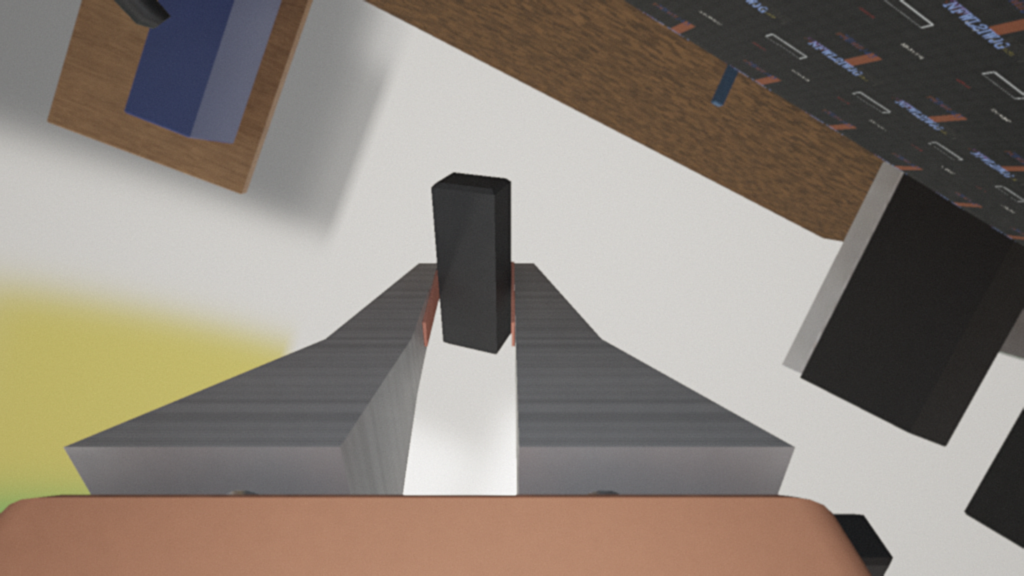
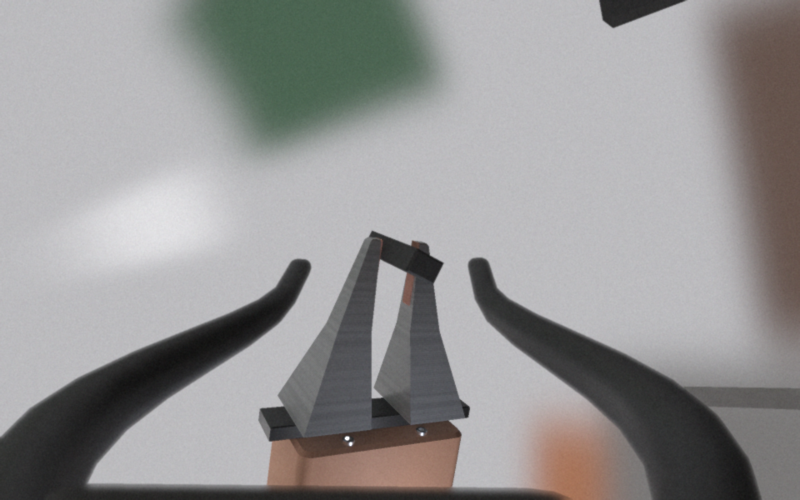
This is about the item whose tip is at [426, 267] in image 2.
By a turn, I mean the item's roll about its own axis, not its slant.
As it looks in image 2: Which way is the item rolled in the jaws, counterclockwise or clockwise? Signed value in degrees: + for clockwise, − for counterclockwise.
20.8

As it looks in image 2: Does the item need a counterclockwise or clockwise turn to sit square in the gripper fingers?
counterclockwise

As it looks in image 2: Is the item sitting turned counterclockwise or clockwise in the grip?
clockwise
